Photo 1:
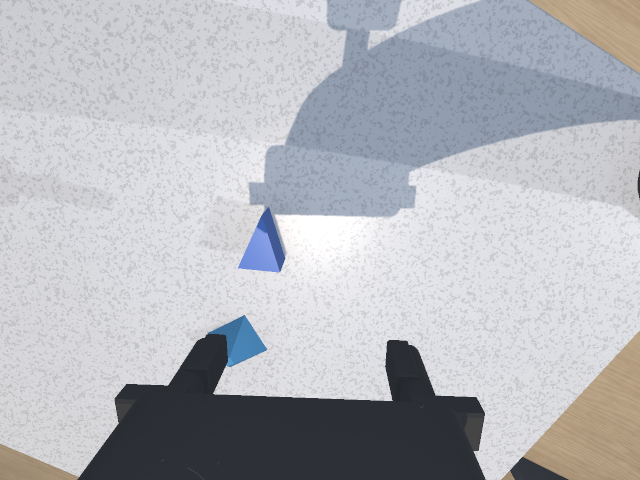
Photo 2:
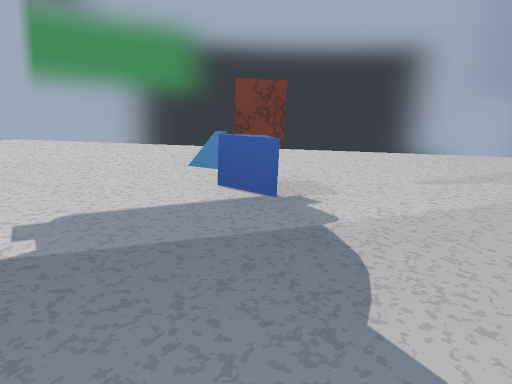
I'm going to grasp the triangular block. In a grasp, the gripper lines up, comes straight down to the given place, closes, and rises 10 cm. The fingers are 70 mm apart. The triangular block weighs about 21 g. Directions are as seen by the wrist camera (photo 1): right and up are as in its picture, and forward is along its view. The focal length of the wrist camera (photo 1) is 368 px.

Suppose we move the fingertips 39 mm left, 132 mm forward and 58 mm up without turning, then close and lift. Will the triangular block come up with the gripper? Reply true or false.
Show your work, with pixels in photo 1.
Open fingertips: (220, 227) and (307, 229)
Their height above the table: 13 mm
Way in: clear.
The fingers overlap it by 19 mm from their tips.
Width at the pads: 15 mm
Once gripped, the pads press on it about 20° from head-on.
Weight: about 21 g
Center of mass: (263, 246), 14 mm horizontally from the middle of where it's gripped
The pads can hold that.
Answer: true

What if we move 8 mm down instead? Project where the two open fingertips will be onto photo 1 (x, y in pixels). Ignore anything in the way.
(227, 365) and (386, 371)

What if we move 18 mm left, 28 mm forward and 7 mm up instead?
(207, 318) and (342, 322)

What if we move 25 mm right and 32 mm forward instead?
(289, 330) and (422, 335)

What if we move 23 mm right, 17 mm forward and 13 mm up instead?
(282, 310) and (426, 315)
